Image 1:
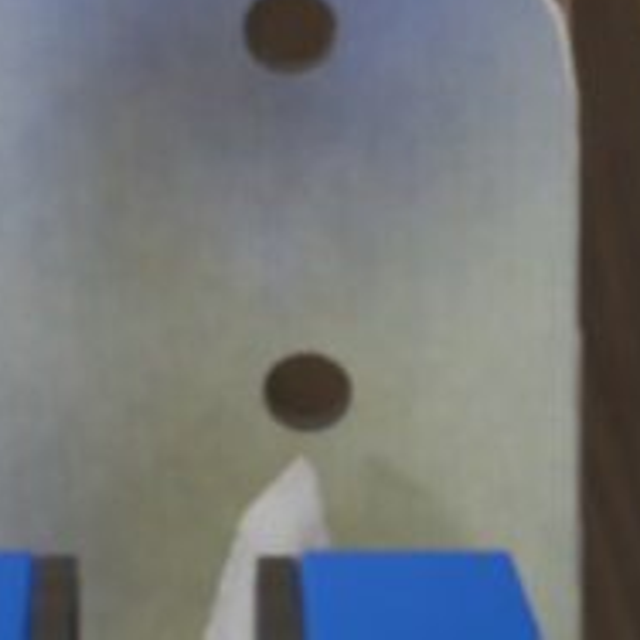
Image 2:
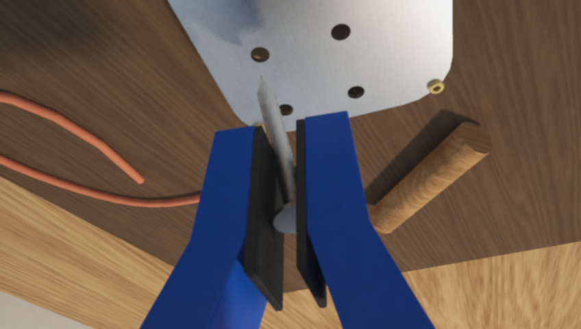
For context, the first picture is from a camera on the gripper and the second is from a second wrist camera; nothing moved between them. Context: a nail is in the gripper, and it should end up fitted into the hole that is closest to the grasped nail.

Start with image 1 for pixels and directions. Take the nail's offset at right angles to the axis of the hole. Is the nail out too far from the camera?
No
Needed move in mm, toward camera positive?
-0.6 mm
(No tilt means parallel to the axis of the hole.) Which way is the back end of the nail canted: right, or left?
It's canted left.
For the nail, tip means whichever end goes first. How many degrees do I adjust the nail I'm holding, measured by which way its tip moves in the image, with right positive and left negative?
-10°
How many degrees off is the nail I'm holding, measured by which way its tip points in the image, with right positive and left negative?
10°
